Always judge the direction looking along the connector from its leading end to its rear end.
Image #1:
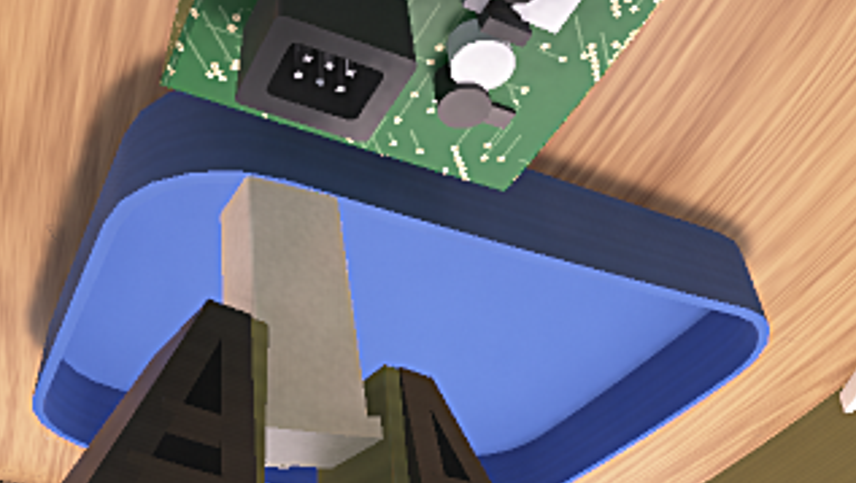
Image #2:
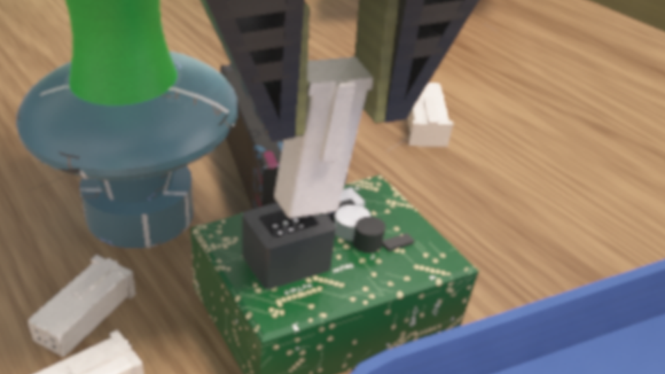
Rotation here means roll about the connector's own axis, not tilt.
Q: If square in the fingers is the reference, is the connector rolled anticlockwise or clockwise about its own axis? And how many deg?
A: clockwise, 6°
